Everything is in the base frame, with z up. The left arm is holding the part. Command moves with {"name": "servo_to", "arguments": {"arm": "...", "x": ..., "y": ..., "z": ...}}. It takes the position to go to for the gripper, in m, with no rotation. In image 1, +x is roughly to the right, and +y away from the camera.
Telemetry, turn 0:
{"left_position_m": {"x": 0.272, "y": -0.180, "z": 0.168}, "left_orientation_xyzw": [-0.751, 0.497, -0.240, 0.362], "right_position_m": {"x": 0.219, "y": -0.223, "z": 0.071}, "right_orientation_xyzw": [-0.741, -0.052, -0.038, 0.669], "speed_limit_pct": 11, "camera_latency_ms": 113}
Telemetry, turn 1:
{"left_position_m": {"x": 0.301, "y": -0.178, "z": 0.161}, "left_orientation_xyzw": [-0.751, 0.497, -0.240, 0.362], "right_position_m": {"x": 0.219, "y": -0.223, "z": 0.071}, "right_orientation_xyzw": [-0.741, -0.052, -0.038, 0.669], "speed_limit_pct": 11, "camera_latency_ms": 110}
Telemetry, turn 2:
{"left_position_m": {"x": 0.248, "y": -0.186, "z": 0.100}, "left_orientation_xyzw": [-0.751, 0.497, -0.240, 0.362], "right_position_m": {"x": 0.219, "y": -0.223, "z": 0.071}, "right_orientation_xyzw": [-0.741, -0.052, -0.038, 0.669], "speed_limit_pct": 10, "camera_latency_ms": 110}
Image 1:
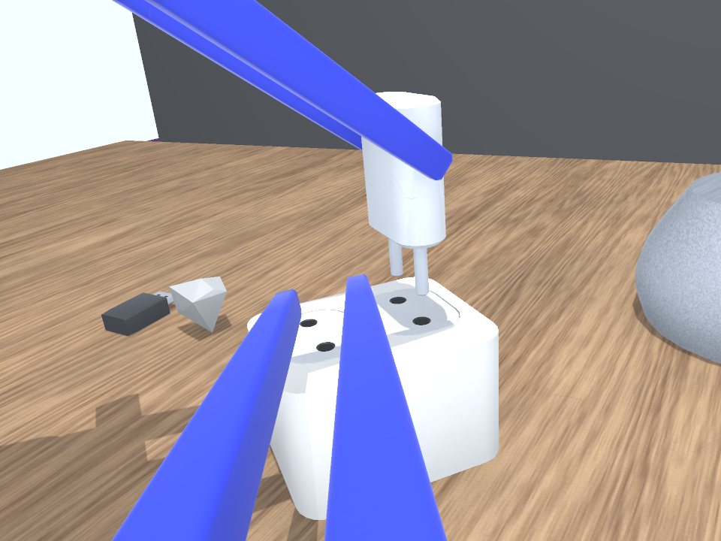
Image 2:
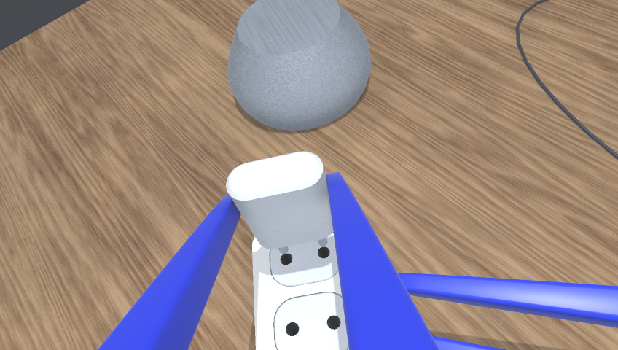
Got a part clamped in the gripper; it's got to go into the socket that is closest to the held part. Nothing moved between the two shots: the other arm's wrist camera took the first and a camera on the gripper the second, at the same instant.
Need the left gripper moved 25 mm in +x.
{"name": "servo_to", "arguments": {"arm": "left", "x": 0.273, "y": -0.186, "z": 0.100}}

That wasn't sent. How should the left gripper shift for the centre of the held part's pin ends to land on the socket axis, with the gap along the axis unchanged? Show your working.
Now at {"x": 0.248, "y": -0.186, "z": 0.100}
Move by {"x": -0.001, "y": 0.001, "z": 0.000}
x: 0.248 - 0.001 = 0.247
y: -0.186 + 0.001 = -0.185
z: 0.100 + 0.000 = 0.100
Final answer: {"name": "servo_to", "arguments": {"arm": "left", "x": 0.247, "y": -0.185, "z": 0.100}}
